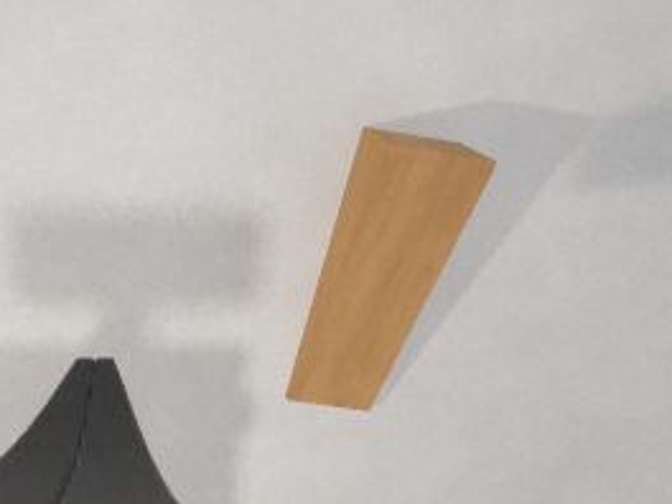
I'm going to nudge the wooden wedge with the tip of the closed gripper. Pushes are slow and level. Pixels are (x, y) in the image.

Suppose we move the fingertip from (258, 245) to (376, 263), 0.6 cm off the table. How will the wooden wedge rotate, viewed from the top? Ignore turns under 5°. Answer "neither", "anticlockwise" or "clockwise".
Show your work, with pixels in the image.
In the image, it goes mostly right.
The center of mass is at (384, 254).
The push's line passes below the center of mass.
Pushing right, below the center of mass, turns it counterclockwise.
Answer: anticlockwise
